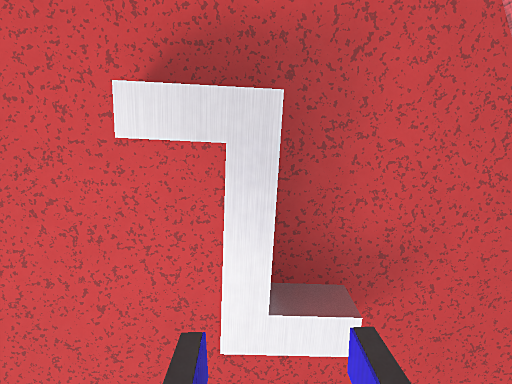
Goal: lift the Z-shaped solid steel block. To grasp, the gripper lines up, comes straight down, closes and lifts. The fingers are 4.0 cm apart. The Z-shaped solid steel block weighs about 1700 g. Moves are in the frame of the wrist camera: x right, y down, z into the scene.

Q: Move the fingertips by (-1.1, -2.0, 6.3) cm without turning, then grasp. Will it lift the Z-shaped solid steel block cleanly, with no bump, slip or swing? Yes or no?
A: No

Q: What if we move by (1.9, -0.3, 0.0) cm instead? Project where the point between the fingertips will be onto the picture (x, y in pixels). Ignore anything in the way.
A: (345, 342)

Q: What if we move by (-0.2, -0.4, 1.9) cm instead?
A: (268, 314)

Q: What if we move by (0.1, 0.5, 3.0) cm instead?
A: (275, 324)
